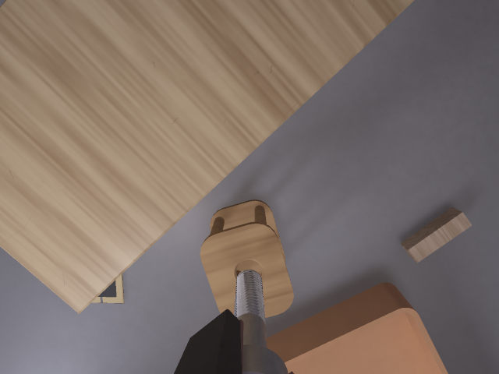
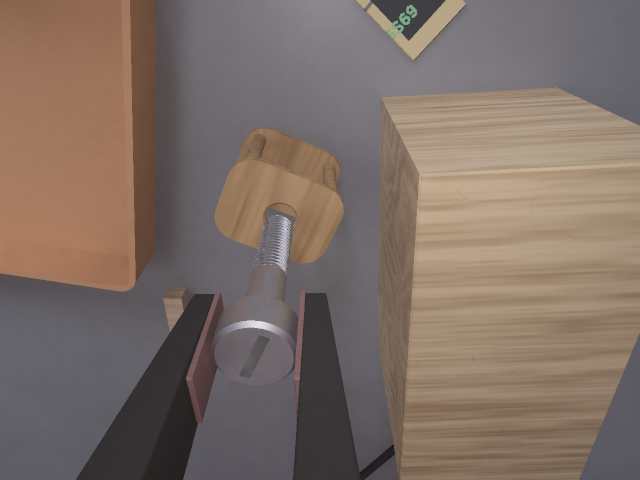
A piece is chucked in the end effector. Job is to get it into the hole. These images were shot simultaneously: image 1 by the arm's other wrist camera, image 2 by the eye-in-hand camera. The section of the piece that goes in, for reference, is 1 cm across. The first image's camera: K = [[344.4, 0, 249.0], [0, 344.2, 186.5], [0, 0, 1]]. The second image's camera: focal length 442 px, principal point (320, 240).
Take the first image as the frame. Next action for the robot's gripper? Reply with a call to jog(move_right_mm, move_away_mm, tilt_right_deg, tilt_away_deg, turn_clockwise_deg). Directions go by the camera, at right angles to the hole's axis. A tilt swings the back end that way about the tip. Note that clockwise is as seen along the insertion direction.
jog(0.0, -0.1, 0, 0, 0)
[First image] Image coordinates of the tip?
(249, 280)
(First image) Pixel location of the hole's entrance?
(249, 272)
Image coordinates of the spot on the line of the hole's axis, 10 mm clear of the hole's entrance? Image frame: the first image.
(249, 285)
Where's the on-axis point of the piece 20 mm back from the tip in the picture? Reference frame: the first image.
(249, 311)
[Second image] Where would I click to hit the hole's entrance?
(280, 218)
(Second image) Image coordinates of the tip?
(278, 227)
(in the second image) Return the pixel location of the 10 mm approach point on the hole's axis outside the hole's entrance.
(277, 233)
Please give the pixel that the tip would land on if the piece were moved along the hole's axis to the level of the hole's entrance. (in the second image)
(280, 218)
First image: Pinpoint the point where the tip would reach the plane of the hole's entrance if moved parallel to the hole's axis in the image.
(249, 273)
